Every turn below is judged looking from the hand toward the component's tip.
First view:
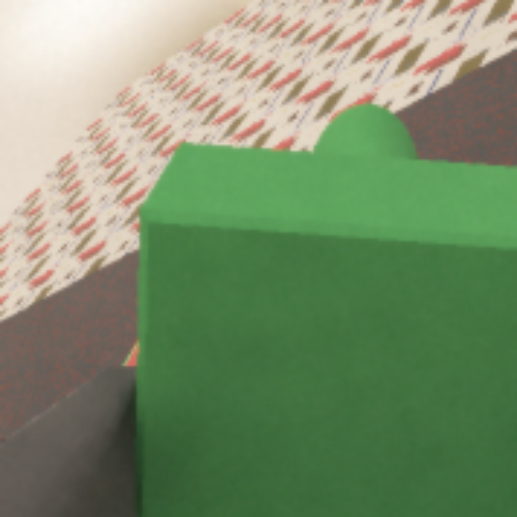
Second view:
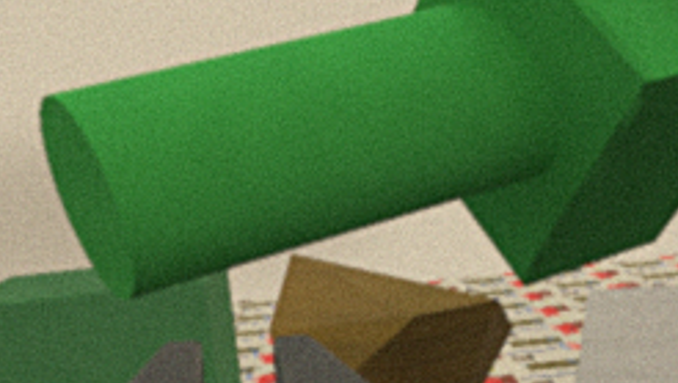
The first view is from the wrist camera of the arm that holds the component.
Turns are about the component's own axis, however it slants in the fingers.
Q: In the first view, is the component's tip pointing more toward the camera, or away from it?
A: away
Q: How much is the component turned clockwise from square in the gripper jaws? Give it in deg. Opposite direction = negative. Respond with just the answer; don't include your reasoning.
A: 7
